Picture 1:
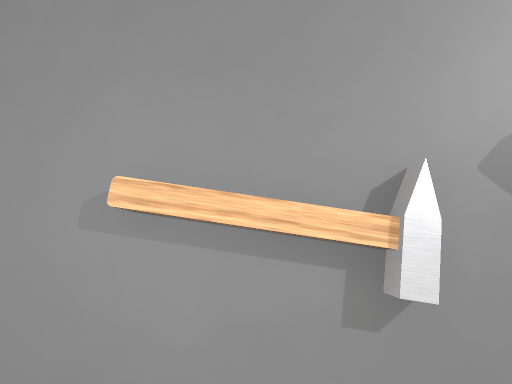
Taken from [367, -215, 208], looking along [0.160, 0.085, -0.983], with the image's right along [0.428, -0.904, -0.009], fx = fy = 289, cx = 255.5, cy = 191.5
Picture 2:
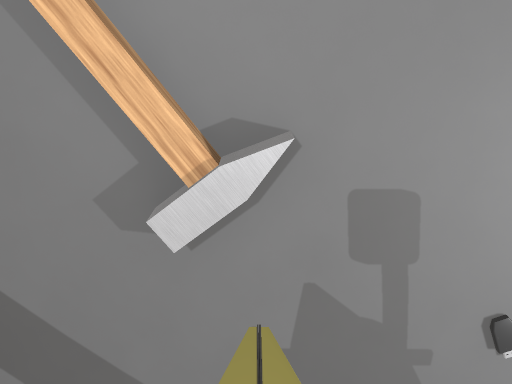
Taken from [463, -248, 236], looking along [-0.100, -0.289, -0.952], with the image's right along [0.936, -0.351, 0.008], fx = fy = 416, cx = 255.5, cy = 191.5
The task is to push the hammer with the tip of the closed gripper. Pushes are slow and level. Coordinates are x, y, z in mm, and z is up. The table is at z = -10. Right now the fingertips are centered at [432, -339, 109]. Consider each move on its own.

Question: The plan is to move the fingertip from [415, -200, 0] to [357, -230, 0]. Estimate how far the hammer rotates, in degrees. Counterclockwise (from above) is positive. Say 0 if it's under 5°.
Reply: 32

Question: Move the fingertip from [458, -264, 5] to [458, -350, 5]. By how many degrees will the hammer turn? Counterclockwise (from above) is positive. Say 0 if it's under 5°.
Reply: -52

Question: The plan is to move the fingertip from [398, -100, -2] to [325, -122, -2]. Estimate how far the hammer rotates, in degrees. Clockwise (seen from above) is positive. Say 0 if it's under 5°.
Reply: -16

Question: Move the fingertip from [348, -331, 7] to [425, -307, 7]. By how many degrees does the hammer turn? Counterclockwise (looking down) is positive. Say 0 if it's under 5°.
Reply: 25

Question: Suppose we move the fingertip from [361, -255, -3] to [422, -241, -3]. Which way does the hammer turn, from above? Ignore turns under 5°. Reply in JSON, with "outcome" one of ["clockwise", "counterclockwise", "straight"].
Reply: {"outcome": "clockwise"}

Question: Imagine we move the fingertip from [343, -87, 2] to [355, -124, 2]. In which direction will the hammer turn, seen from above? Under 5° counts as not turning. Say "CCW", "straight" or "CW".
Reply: straight

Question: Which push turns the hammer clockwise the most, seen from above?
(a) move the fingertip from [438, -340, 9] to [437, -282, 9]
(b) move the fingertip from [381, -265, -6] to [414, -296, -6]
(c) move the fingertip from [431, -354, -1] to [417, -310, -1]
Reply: (b)

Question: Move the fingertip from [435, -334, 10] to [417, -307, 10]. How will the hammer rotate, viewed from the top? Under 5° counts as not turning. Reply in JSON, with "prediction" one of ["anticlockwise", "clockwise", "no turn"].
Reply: {"prediction": "no turn"}
